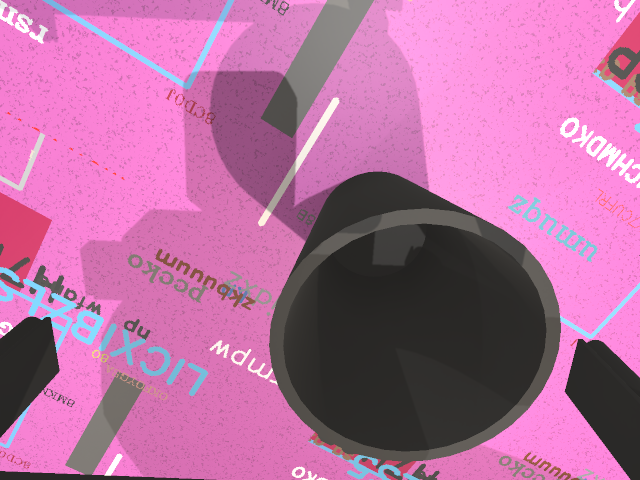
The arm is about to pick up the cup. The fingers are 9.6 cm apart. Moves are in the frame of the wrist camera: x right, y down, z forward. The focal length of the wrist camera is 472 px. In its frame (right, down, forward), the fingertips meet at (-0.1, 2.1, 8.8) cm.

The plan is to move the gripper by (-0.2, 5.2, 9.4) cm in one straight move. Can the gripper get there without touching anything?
No.

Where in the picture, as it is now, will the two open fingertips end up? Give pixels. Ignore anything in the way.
(187, 426) and (436, 436)

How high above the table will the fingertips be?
5.0 cm

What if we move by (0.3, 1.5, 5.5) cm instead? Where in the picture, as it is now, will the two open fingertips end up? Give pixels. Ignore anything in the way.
(167, 354) and (484, 367)
